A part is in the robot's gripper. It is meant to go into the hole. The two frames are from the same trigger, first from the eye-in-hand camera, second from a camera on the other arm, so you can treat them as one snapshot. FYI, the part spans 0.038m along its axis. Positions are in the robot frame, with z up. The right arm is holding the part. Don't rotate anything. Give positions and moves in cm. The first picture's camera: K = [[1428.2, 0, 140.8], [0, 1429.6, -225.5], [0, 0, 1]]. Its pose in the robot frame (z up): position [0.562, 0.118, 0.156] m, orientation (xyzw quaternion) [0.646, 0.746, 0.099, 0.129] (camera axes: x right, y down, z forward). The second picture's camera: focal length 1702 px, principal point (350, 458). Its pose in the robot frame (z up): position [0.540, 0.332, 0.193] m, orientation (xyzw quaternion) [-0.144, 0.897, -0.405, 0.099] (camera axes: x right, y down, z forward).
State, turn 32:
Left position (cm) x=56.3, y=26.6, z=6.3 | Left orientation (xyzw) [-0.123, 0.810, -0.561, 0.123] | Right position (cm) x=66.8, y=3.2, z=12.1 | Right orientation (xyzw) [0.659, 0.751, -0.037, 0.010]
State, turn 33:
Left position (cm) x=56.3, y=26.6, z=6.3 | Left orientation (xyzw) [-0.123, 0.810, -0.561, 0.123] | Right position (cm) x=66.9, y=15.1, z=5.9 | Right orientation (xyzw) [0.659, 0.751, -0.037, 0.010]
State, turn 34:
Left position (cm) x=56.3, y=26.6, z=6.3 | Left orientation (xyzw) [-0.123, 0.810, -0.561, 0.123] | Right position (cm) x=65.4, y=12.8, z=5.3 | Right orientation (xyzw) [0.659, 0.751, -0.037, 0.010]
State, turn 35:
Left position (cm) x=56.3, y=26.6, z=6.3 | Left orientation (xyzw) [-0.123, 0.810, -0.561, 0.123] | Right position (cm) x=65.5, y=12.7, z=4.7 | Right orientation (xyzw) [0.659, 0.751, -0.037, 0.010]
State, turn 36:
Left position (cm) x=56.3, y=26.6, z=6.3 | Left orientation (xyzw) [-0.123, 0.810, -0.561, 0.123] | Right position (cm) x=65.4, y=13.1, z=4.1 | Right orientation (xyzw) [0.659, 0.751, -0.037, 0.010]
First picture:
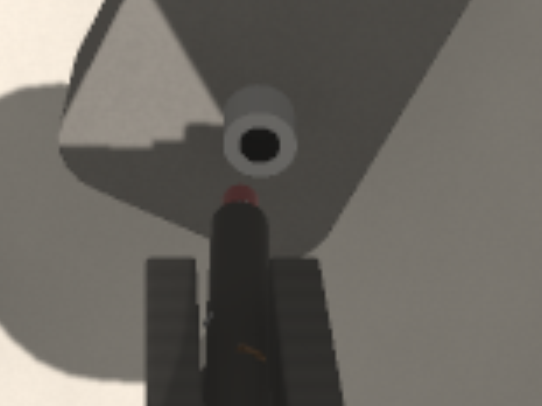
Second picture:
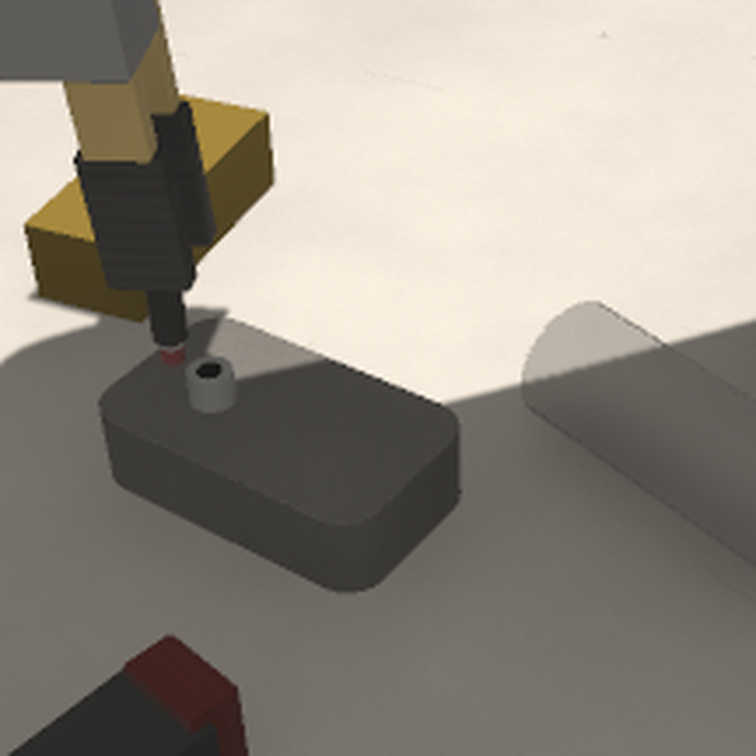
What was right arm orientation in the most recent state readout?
[0.659, 0.751, -0.037, 0.010]
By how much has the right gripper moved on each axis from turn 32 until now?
x=-1.4, y=9.9, z=-8.0
